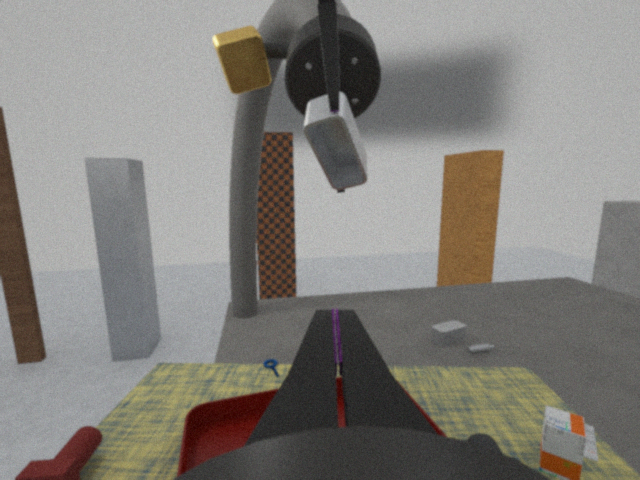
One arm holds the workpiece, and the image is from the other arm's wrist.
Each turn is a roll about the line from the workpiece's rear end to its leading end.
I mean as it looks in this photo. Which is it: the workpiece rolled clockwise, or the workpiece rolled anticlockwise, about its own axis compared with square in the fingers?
anticlockwise
